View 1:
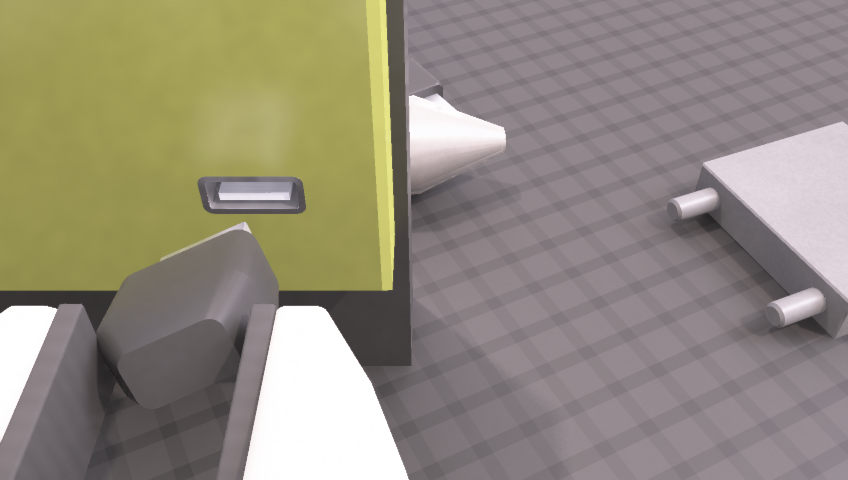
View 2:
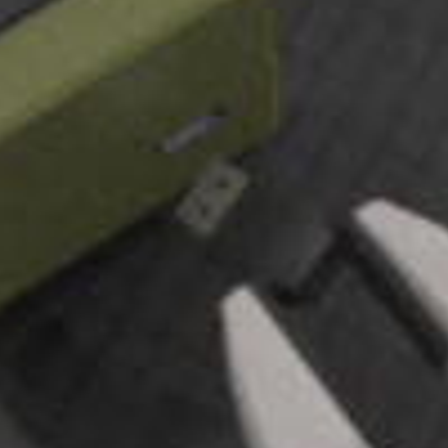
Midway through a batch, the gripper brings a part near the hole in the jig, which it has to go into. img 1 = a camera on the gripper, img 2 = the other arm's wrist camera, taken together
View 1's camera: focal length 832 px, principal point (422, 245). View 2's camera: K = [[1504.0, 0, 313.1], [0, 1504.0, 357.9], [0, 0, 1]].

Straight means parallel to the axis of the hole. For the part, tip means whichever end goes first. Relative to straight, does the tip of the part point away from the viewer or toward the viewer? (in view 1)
away
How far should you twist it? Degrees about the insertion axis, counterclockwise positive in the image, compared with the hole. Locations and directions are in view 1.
-20
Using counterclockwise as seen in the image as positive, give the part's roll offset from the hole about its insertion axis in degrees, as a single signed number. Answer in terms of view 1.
20
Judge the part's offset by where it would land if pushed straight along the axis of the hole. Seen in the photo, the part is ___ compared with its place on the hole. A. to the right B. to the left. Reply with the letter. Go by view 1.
B
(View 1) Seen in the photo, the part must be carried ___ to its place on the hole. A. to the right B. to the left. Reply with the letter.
A
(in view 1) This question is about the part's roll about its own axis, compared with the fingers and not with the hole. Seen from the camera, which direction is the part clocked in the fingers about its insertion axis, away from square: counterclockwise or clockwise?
counterclockwise
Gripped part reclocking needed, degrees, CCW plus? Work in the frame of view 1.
-22°
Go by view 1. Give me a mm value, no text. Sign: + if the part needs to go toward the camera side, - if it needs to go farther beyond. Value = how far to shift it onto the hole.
3.7
